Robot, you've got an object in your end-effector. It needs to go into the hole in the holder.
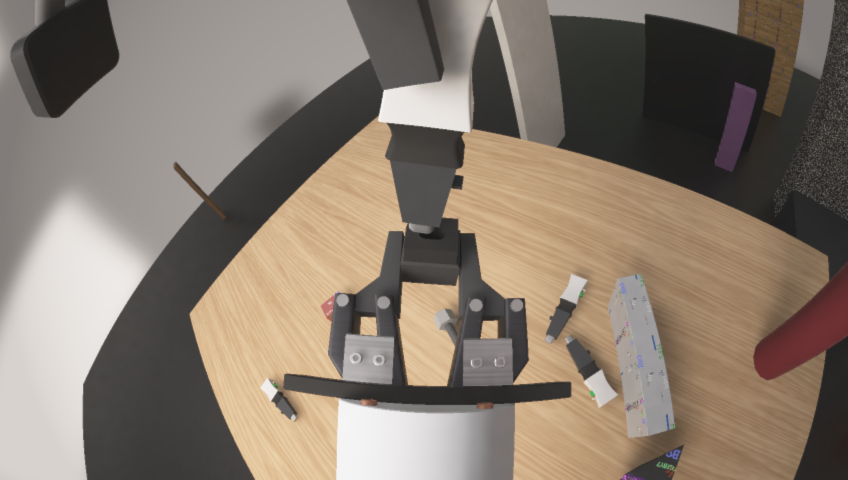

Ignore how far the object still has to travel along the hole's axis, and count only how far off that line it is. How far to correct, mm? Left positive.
-3.8 mm
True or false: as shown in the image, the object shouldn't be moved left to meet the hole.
True
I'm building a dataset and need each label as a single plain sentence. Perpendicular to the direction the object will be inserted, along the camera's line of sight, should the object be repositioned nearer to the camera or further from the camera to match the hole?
It should be repositioned nearer to the camera.
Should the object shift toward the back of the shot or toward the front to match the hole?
Toward the front
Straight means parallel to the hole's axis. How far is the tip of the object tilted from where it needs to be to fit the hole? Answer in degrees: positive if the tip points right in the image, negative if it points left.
-1.7°
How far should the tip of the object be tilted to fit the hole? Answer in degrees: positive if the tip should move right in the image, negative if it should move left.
+1.7°
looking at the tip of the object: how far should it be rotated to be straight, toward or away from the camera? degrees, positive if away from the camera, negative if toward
-4.6°
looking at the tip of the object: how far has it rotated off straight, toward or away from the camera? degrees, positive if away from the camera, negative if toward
+4.6°
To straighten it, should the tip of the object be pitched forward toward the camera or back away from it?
The tip should be pitched forward toward the camera.
